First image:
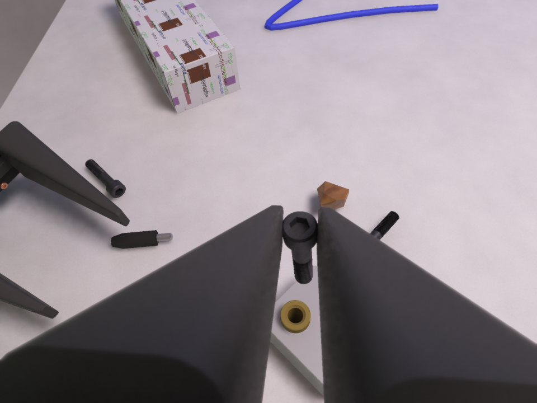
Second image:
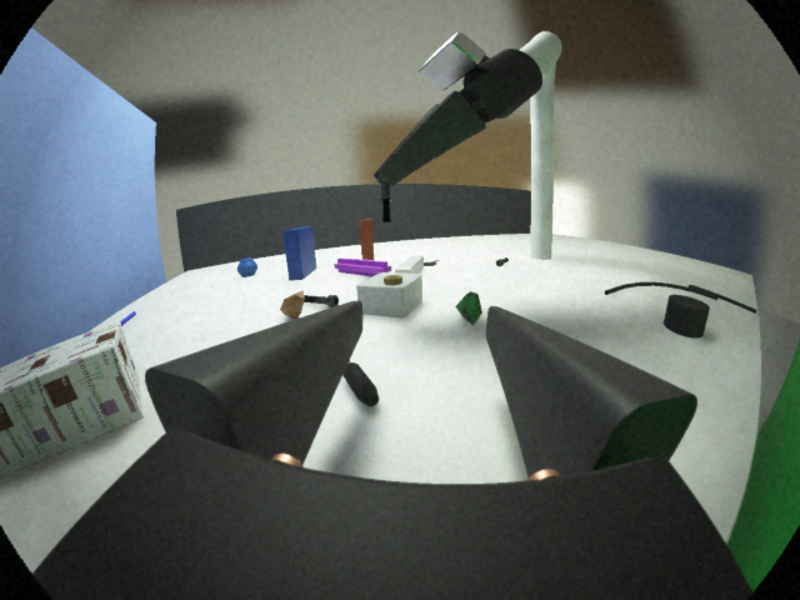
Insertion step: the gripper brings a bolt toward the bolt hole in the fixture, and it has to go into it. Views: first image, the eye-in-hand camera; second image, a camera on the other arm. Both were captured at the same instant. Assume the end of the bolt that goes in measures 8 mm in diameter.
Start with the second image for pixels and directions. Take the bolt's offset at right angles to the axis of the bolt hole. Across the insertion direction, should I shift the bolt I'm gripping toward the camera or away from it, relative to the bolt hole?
I should shift it toward the camera.

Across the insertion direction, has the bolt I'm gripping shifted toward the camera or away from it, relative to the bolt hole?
It has shifted away from the camera.

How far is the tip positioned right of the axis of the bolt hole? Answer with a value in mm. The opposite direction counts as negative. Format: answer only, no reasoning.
-2.6

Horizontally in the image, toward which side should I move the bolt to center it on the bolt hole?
The right.

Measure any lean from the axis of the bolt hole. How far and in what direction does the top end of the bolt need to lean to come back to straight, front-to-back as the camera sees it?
3° away from the camera

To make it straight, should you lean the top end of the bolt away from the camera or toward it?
away

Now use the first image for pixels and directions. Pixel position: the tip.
(303, 275)

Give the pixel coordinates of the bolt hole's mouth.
(295, 314)

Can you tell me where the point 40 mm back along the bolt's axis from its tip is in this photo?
(299, 229)

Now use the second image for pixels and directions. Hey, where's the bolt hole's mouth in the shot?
(392, 276)

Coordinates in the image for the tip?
(386, 222)

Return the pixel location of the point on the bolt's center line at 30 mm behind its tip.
(385, 187)

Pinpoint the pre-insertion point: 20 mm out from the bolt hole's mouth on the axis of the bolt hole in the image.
(391, 254)

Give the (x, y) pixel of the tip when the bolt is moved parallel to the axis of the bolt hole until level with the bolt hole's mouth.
(390, 276)

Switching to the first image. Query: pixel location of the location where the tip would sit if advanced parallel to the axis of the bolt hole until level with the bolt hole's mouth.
(301, 311)
